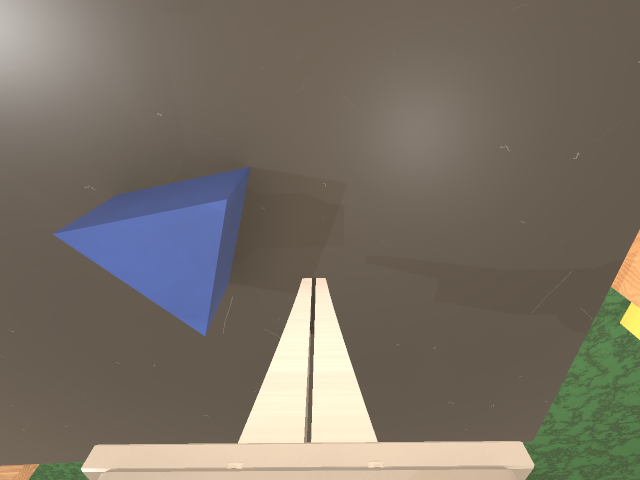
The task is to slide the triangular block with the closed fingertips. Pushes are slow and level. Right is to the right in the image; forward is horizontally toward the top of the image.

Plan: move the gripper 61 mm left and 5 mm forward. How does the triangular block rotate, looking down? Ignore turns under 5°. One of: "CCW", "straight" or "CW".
CW
